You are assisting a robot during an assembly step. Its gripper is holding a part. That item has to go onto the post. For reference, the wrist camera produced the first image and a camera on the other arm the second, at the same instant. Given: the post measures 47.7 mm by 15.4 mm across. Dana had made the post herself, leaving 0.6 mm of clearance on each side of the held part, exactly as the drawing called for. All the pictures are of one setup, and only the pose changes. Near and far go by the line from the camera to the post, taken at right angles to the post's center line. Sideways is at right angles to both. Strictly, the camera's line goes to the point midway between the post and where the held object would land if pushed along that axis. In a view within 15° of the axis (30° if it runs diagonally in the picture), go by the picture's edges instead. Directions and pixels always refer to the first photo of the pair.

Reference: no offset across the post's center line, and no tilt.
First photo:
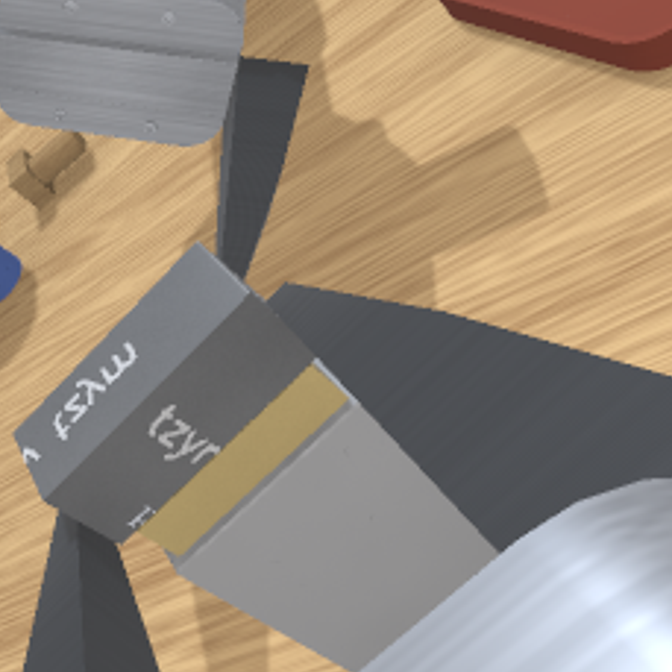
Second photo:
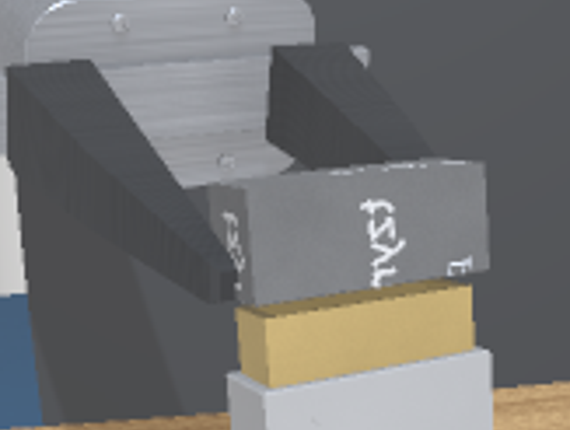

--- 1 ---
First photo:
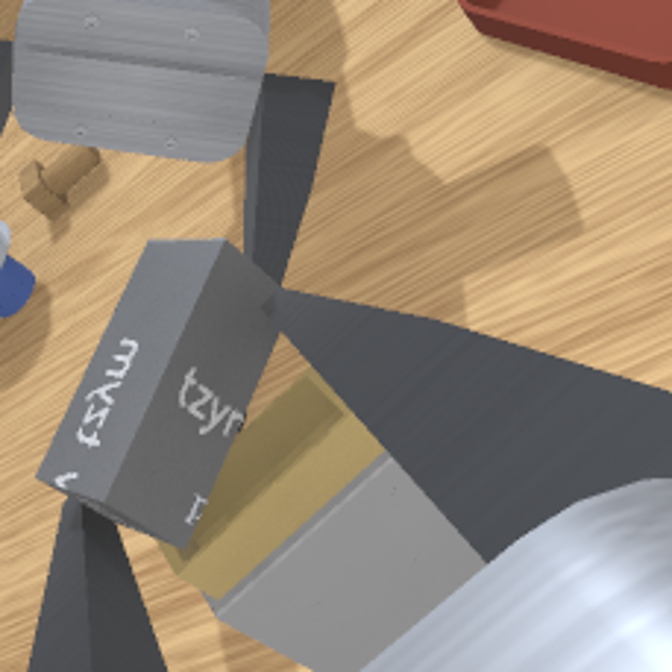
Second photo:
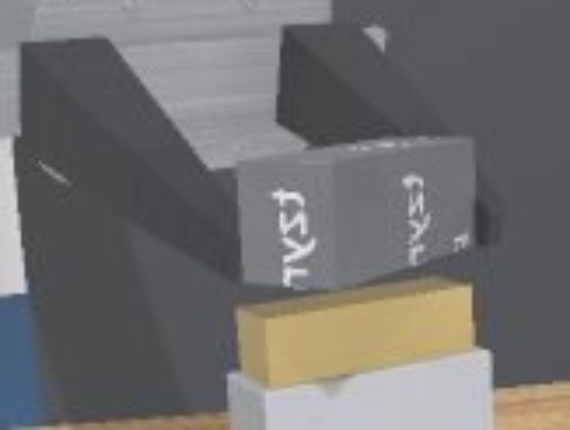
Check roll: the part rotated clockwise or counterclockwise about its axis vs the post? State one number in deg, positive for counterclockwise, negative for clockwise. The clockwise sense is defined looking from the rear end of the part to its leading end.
+30
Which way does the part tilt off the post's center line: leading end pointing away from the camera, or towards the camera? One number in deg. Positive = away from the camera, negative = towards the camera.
-1
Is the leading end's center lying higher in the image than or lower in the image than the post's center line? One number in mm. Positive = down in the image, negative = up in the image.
-4.1
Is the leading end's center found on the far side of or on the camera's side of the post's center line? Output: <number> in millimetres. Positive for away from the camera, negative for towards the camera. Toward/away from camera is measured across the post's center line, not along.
+9.7

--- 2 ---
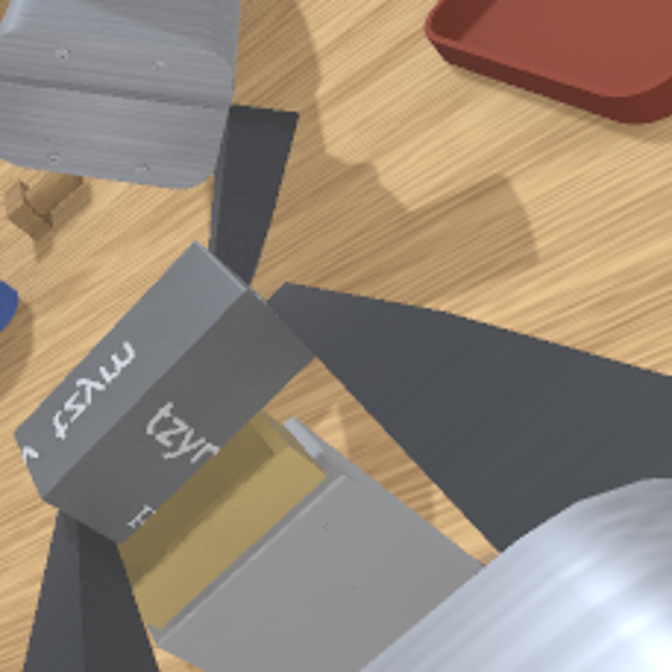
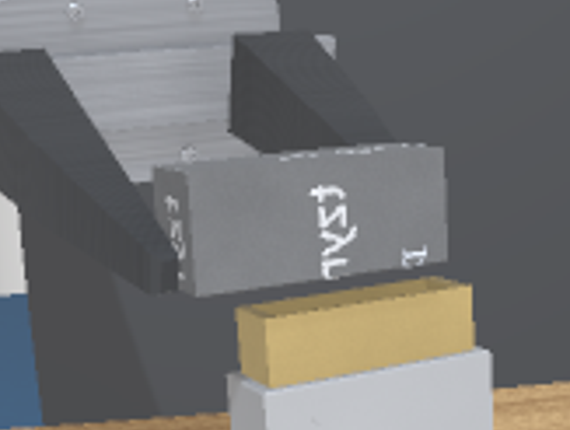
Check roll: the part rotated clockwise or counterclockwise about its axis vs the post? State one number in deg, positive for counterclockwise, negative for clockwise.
0
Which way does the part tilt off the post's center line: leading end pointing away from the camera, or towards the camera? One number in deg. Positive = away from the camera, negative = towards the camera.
-1
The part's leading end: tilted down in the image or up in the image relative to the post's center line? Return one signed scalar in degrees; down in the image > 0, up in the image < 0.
0
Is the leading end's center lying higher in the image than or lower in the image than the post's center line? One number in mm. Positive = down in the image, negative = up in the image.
-15.0
